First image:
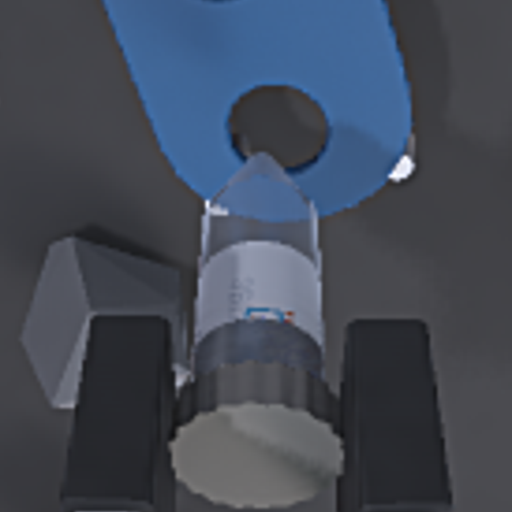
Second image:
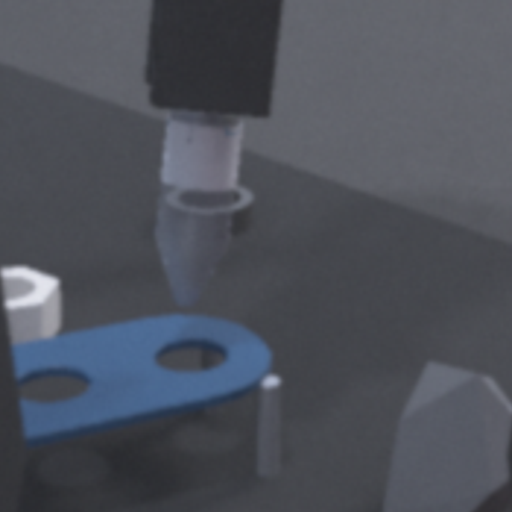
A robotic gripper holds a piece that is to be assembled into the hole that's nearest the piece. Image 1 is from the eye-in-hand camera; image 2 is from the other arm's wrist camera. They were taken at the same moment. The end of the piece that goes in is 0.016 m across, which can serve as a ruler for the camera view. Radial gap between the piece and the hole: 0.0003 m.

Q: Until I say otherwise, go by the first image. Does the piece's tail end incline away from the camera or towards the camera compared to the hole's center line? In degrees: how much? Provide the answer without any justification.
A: away, 6 degrees
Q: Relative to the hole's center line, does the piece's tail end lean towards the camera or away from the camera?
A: away
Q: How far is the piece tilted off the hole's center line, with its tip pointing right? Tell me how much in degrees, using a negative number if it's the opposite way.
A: -8
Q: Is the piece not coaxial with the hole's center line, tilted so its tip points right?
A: no
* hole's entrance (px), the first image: (276, 131)
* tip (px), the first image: (261, 163)
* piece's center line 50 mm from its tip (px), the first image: (257, 419)
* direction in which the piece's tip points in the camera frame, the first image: [0.00, -0.62, 0.78]
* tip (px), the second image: (185, 303)
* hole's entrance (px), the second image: (190, 354)
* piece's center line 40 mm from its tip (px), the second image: (204, 125)
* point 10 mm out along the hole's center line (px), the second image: (190, 313)
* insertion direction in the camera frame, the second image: [-0.01, 0.96, 0.27]
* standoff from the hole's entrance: 0.0129 m
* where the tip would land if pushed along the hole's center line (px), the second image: (185, 356)
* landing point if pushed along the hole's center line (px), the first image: (270, 124)
